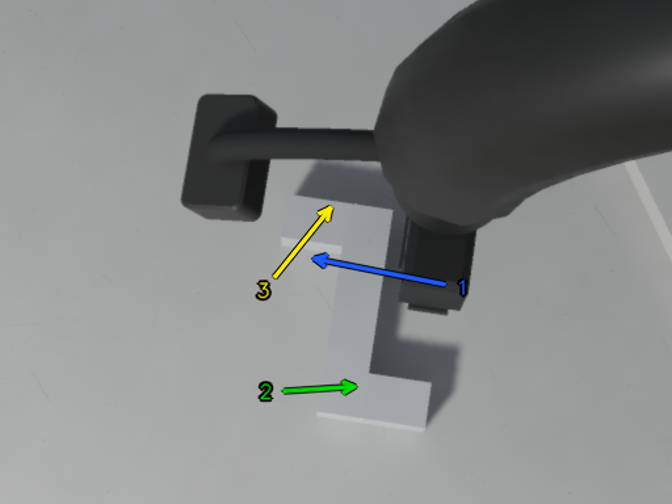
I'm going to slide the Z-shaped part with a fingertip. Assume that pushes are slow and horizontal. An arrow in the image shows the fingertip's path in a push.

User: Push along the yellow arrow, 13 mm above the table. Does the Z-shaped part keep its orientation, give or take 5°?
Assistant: No.
